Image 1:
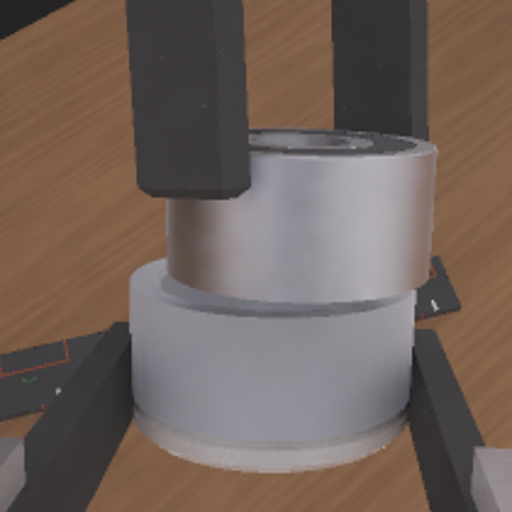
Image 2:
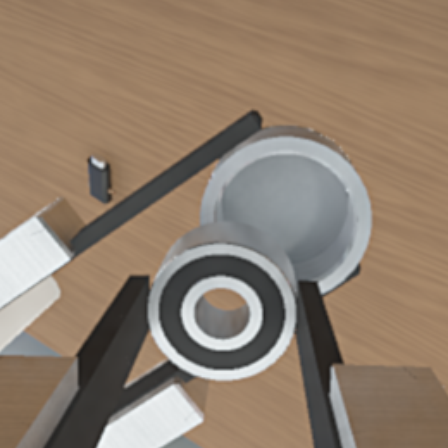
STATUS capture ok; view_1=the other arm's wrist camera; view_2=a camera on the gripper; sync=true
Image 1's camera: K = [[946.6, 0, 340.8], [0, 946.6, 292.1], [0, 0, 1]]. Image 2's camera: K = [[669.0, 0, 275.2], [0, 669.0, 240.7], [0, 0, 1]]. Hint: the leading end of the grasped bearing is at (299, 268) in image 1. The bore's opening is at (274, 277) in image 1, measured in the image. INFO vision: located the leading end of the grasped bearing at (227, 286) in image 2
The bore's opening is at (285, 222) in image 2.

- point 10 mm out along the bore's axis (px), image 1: (276, 216)
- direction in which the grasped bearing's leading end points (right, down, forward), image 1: [-0.04, 0.97, 0.26]
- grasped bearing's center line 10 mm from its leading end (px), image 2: (224, 301)
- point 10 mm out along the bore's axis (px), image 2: (286, 234)
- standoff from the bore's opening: 6.9 mm
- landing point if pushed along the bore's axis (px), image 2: (229, 277)
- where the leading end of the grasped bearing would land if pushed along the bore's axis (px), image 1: (297, 316)
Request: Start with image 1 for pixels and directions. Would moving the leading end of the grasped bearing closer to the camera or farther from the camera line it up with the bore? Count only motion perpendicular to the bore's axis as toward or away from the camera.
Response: farther
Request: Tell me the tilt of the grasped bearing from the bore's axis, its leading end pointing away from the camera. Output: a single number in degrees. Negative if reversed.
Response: 0
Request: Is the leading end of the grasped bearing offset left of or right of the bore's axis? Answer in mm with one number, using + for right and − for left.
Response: 3.6
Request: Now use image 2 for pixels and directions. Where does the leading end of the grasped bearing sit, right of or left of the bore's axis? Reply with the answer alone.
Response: left
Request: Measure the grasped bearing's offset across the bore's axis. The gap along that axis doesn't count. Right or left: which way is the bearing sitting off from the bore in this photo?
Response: left
